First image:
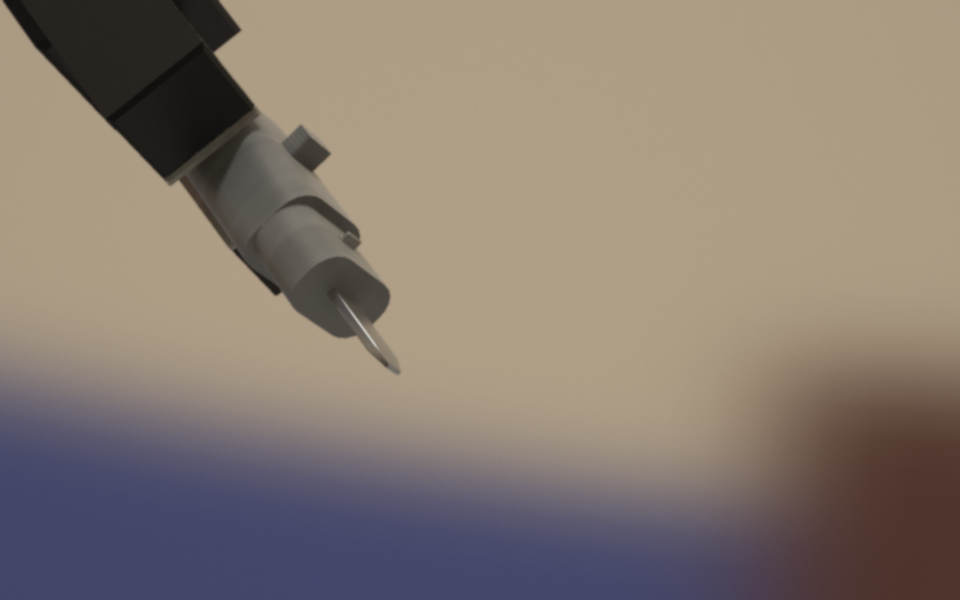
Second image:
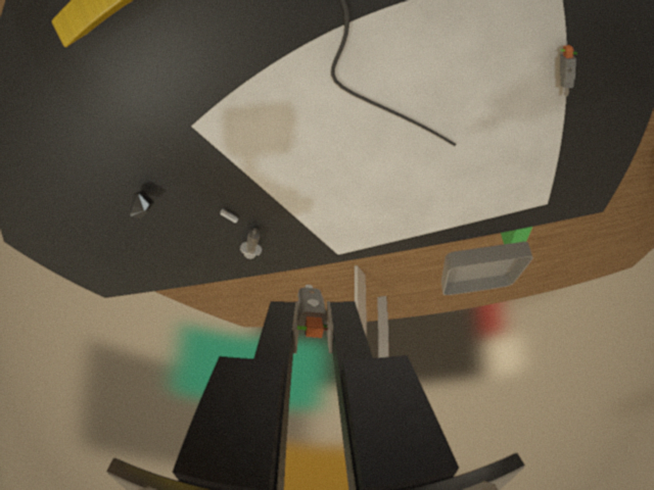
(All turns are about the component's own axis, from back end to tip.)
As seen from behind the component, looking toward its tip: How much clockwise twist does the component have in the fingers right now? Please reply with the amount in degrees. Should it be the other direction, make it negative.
8.9
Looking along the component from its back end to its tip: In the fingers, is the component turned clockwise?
yes
